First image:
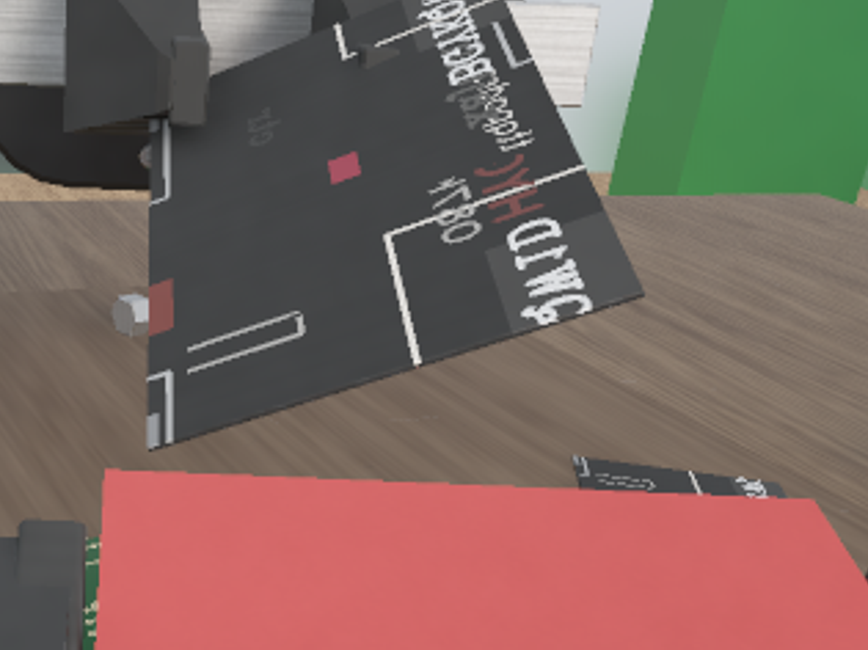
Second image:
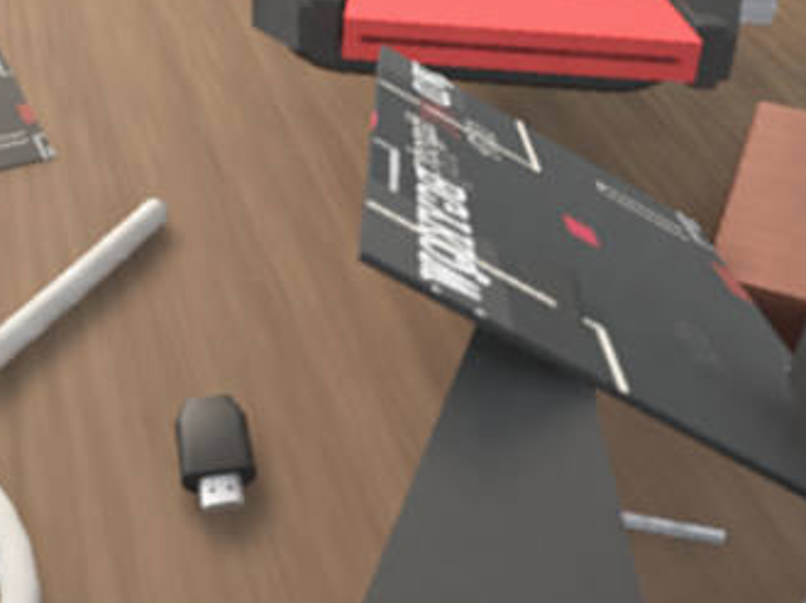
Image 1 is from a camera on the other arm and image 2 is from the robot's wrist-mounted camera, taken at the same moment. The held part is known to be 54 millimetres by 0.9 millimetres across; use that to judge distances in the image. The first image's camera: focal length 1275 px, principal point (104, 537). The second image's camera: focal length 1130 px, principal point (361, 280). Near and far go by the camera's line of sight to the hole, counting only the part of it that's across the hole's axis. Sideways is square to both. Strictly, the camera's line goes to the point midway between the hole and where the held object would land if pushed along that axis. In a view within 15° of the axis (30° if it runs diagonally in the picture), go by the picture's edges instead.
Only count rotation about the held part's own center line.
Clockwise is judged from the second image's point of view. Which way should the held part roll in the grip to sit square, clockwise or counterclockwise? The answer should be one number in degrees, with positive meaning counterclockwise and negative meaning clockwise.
26
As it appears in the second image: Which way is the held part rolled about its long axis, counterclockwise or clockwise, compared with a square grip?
Clockwise
